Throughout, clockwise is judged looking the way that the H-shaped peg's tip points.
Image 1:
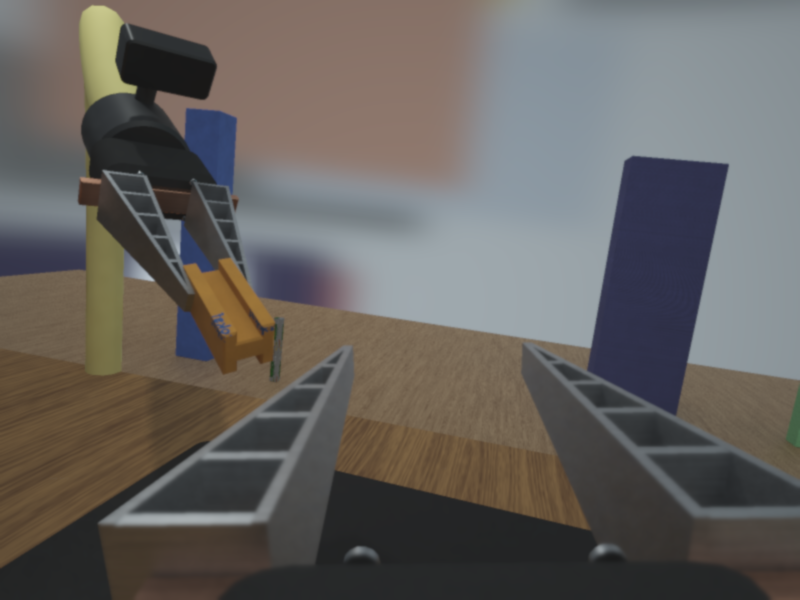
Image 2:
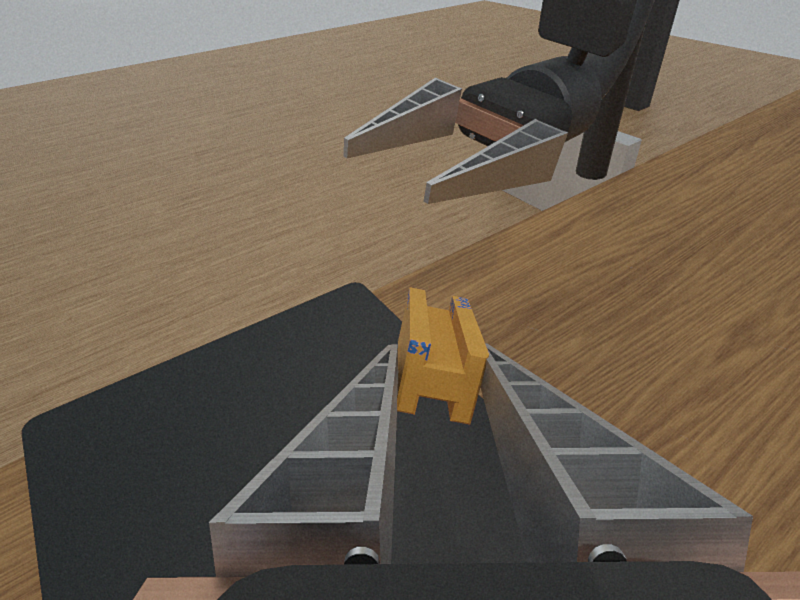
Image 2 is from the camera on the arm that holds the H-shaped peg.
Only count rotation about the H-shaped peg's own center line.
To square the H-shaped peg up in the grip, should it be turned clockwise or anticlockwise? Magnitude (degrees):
Anticlockwise, 13°

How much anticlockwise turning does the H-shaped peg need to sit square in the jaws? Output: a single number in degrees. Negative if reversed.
13

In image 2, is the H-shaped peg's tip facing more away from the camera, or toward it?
Away
